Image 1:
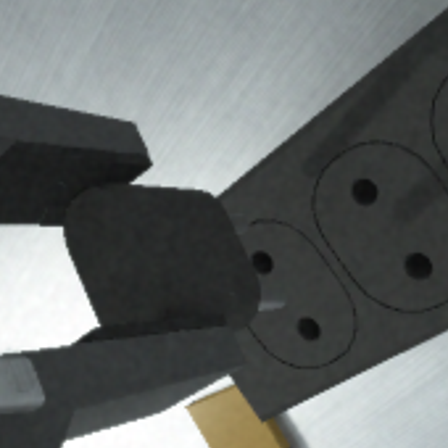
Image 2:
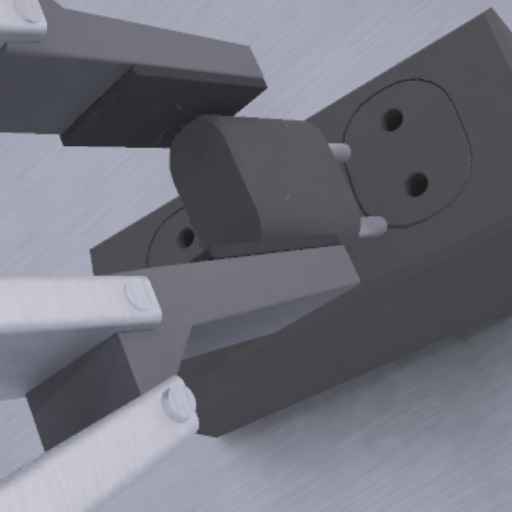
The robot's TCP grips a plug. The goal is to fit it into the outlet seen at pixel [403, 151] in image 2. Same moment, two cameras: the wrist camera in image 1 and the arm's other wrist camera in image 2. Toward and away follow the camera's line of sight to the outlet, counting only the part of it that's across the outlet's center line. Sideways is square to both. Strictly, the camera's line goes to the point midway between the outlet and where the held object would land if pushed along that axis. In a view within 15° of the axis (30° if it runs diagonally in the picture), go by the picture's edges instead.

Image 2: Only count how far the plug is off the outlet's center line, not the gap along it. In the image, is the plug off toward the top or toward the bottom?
Bottom

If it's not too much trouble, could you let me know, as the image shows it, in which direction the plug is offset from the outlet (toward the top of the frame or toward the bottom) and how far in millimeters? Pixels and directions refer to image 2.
Toward the bottom of the frame, 12.6 mm

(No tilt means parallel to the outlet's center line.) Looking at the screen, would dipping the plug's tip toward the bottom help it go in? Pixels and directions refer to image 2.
Yes

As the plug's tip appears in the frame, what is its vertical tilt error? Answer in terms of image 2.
Tip tilted up

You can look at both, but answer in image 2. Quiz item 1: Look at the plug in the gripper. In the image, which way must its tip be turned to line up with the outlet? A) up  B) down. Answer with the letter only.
B
